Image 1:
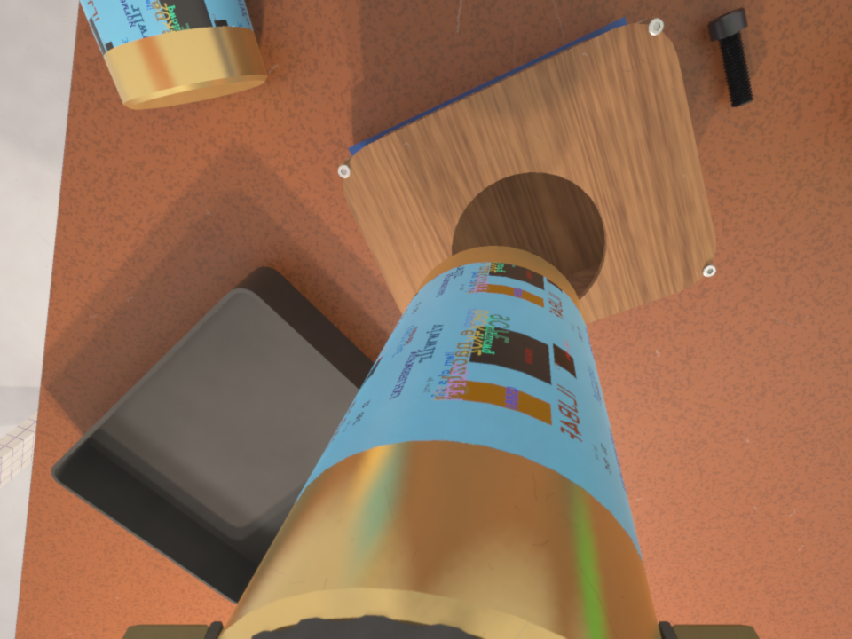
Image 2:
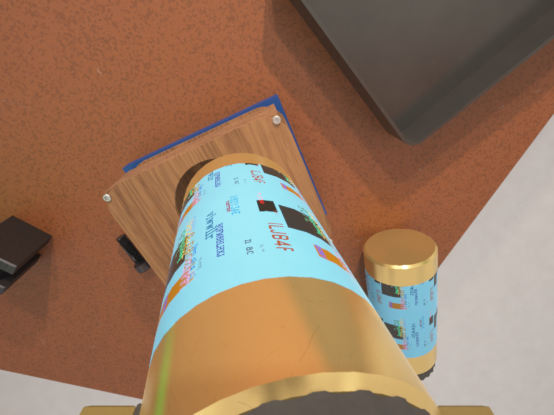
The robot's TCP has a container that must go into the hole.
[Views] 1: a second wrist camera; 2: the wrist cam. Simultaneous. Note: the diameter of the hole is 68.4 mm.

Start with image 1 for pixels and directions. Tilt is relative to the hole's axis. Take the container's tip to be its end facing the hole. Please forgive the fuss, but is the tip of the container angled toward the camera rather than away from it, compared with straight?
No

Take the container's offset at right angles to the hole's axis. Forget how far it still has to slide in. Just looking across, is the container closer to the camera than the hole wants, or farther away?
farther away

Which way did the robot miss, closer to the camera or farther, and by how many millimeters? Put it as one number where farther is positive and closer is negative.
+11 mm

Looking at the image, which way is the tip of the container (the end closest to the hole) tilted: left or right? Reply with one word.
right

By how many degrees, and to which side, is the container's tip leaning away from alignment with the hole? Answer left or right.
6.7 degrees, right

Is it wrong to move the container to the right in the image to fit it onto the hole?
No
